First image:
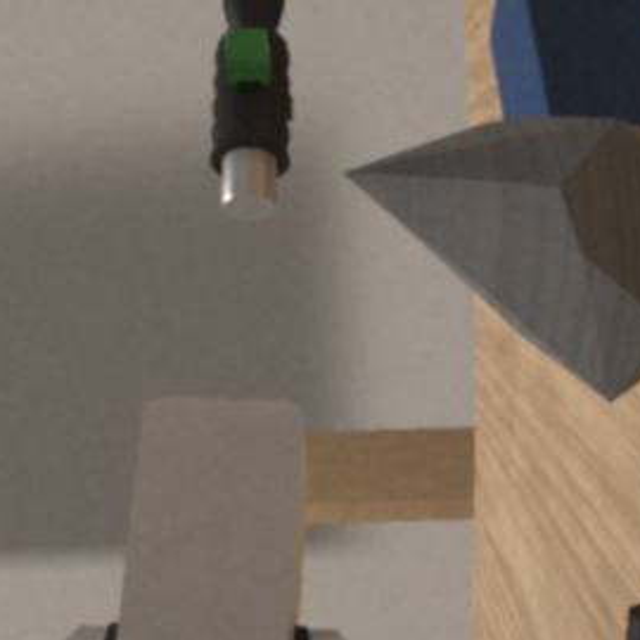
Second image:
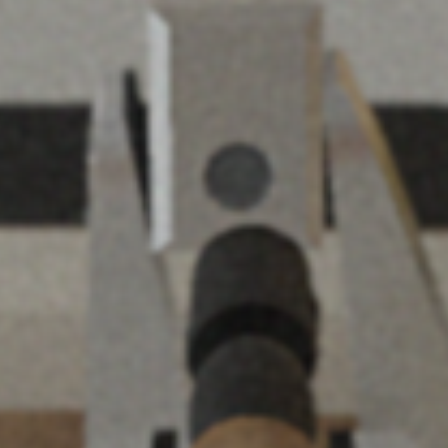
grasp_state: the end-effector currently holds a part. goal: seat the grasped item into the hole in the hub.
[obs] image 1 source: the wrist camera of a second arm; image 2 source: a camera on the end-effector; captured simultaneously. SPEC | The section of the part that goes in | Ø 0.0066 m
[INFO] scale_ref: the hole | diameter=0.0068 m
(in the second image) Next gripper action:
Tilt the part's back end 2.4° right and 4.2° up in the image, pivoting on its tip. Shift the part 1.7 mm up in the image. Then push it straight in.
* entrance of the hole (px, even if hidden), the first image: (231, 421)
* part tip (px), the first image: (248, 207)
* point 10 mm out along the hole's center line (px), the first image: (239, 341)
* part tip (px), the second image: (251, 258)
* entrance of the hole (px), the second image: (239, 176)
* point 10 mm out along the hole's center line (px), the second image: (243, 197)
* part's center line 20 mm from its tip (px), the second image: (252, 338)
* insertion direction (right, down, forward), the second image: [-0.02, -0.29, 0.96]
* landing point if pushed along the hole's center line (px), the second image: (239, 194)
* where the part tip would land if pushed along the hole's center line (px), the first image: (230, 415)
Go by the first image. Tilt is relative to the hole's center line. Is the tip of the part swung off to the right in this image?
Yes.
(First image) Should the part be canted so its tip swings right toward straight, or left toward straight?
Left
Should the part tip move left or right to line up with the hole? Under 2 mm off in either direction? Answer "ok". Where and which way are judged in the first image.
ok
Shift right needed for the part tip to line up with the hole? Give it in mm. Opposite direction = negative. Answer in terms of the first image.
0.2
